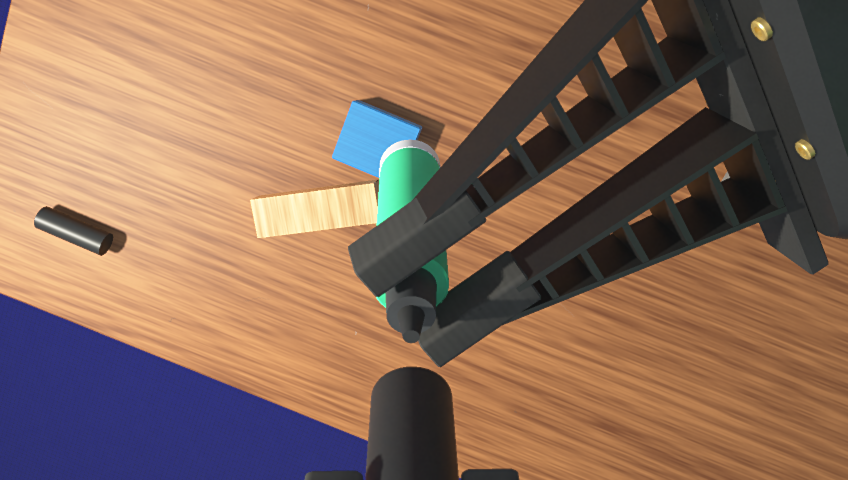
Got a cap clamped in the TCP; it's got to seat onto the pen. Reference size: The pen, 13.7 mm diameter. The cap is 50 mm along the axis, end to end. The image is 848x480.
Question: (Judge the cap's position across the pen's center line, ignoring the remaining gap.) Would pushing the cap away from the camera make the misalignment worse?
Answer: No
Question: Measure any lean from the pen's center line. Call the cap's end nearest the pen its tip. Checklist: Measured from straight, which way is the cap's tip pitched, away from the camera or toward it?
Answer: The tip is pitched 5° away from the camera.
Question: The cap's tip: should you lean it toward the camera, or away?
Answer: toward
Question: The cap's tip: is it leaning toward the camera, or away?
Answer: away
